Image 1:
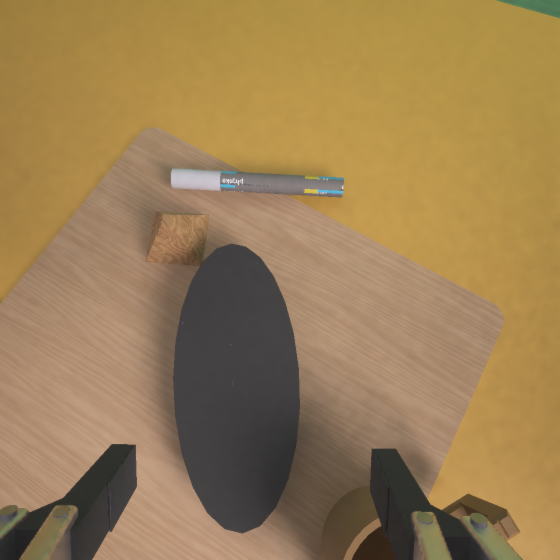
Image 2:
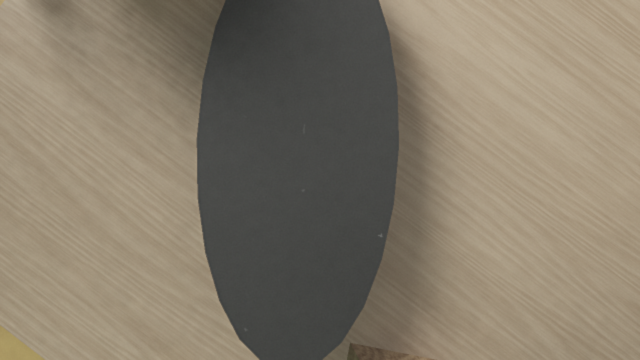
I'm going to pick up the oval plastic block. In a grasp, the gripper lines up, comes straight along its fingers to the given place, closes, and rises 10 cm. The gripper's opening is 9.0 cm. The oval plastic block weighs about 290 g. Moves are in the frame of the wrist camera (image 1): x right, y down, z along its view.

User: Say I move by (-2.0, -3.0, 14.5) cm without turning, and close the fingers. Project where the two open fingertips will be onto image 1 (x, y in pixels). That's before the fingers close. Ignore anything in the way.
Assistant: (175, 337) and (300, 339)

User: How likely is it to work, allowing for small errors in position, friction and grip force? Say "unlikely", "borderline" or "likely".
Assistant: likely

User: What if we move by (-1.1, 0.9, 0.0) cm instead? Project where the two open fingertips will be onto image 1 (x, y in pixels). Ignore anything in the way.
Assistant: (108, 490) and (342, 494)

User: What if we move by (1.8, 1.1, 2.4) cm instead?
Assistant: (194, 466) and (399, 470)
